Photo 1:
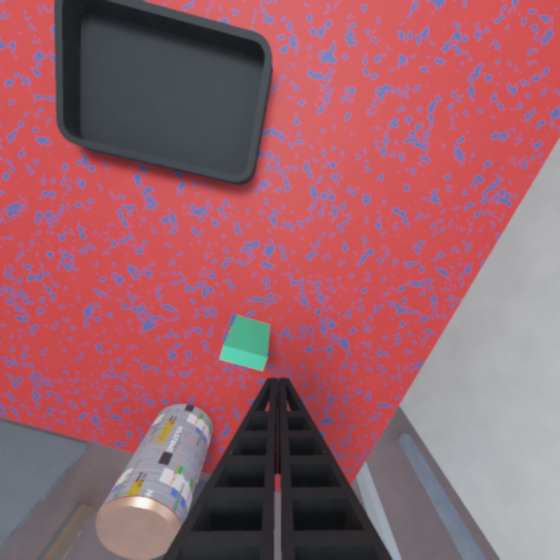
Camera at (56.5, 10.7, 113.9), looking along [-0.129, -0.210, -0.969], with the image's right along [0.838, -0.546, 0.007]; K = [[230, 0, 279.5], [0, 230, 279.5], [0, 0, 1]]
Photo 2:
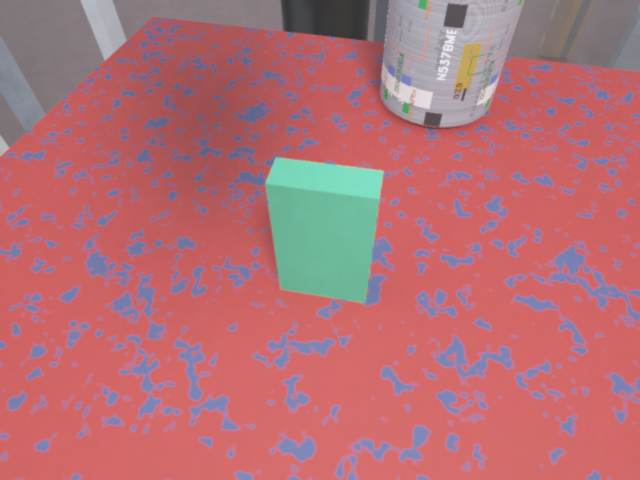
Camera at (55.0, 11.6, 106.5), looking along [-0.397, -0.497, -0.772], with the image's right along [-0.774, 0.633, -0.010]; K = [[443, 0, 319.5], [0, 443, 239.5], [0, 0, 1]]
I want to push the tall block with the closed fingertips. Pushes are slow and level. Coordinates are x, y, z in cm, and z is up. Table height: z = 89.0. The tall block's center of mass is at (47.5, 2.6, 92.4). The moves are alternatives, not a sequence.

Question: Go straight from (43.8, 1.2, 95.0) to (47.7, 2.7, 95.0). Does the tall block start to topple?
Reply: Yes

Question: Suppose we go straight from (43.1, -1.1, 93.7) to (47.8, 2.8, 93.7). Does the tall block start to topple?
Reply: Yes.
